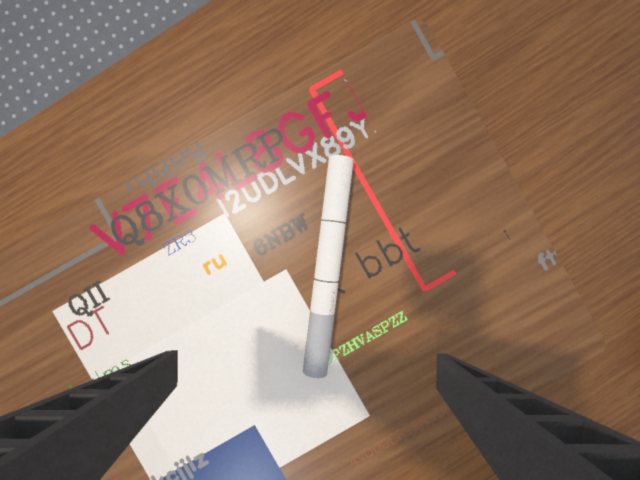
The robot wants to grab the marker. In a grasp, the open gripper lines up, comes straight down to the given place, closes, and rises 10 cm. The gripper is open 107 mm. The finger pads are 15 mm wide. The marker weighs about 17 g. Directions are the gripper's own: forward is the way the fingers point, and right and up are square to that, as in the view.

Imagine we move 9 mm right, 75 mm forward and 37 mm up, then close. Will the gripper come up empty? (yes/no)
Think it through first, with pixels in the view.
Open fingertips: (243, 263) and (407, 265)
Their height above the table: 7 mm
Way in: clear.
The fingers overlap it by 9 mm from their tips.
Width at the pads: 17 mm
Once gripped, the pads press on it head-on.
Weight: about 17 g
Center of mass: (328, 266), 1 mm horizontally from the middle of where it's gripped
The pads can hold that.
Answer: no

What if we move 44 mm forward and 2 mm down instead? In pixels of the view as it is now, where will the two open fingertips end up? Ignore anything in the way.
(213, 339) and (406, 341)

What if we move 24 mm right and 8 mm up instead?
(236, 349) and (493, 352)
